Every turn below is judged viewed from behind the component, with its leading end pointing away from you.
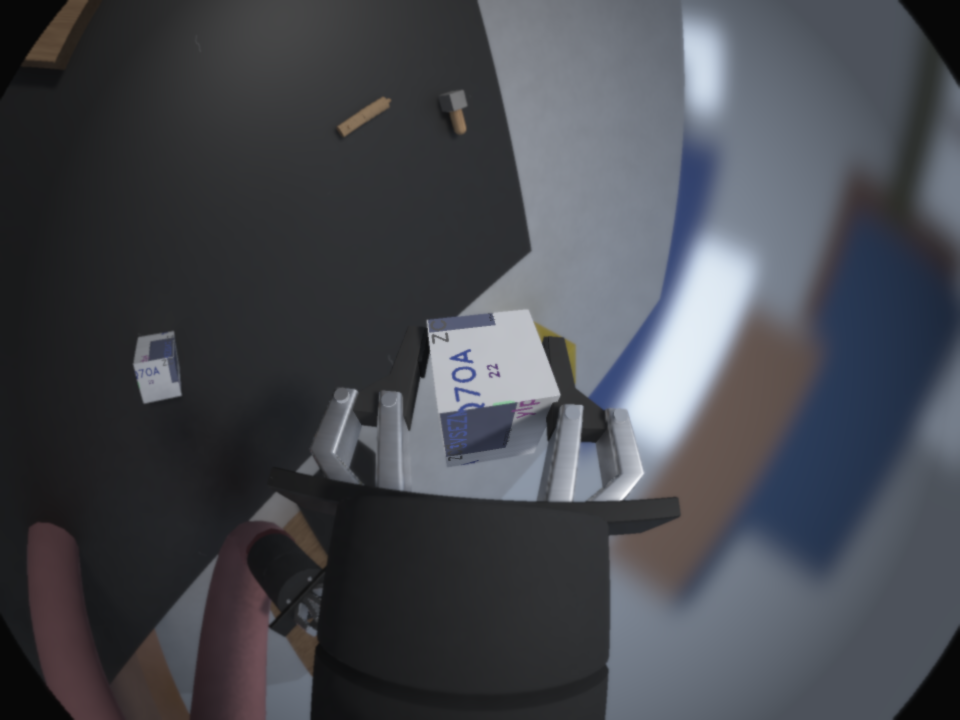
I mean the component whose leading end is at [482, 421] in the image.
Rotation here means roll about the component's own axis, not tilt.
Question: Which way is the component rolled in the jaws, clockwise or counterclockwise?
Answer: counterclockwise
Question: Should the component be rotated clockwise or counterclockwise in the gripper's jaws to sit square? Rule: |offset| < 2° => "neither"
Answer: clockwise
